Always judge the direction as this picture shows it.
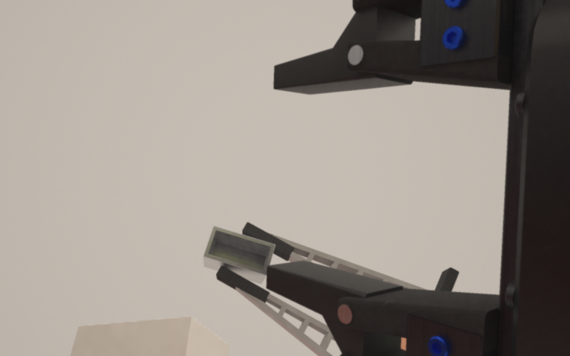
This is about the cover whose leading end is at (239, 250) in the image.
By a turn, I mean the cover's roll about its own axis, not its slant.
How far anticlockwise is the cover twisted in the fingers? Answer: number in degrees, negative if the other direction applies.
13
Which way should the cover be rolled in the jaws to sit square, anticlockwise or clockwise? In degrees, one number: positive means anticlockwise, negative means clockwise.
-13
